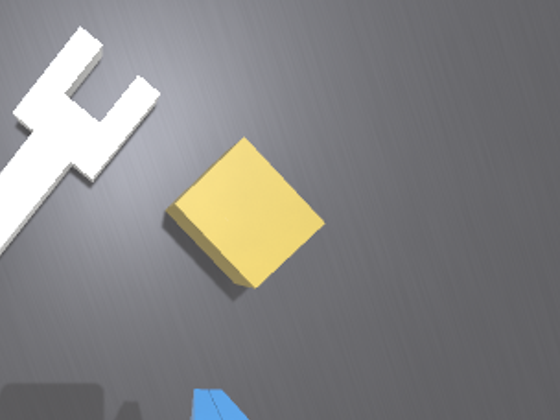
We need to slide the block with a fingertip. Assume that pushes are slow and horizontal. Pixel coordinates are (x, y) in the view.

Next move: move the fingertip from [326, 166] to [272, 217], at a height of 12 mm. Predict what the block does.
It slides, and turns clockwise by about 25° (seen from above).
